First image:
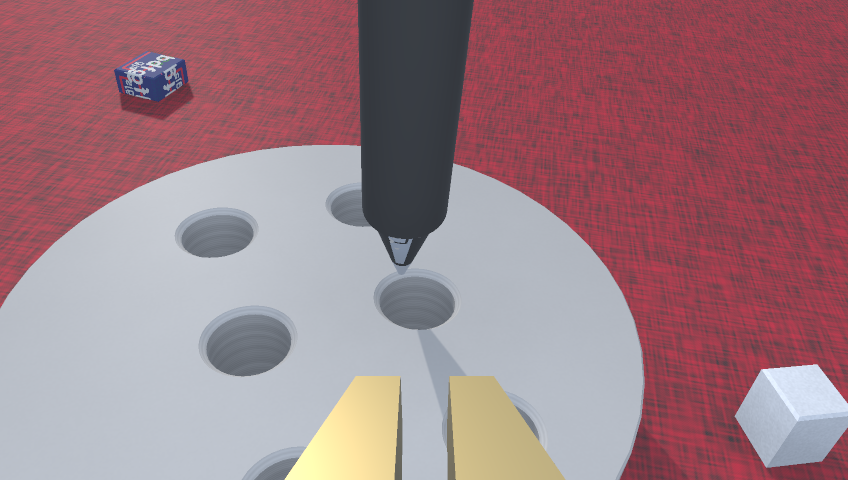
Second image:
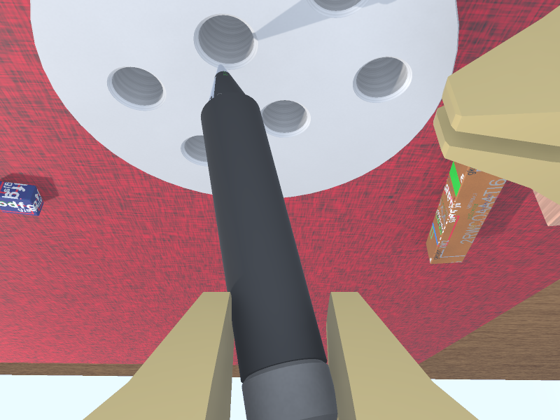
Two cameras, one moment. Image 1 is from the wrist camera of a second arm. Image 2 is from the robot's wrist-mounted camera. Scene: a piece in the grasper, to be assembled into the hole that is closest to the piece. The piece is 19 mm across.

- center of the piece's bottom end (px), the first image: (401, 271)
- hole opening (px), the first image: (417, 297)
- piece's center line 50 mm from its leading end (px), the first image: (409, 119)
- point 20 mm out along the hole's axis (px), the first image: (422, 236)
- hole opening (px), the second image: (226, 43)
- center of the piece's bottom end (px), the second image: (220, 66)
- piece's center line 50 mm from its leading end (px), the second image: (243, 177)
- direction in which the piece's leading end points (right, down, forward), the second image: [-0.21, -0.82, 0.53]
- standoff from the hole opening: 6 mm
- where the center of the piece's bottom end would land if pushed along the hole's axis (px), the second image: (221, 55)
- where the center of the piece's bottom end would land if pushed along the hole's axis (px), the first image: (400, 290)

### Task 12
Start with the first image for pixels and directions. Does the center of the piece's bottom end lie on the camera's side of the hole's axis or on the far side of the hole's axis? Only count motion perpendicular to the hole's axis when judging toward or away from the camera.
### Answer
far side

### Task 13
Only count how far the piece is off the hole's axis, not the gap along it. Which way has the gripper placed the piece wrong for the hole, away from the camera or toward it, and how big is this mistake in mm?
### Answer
Away from the camera, 2 mm.

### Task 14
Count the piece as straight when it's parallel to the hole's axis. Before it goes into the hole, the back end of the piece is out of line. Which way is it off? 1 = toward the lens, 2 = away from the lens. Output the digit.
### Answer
1

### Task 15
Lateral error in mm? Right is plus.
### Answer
-5 mm

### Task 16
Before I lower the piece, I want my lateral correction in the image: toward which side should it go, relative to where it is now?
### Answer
The right.

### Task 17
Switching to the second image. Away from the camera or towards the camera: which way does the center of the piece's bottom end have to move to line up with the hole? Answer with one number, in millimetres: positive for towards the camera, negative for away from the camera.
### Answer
5

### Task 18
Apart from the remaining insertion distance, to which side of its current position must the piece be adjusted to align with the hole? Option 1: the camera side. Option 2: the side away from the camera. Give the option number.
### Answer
1
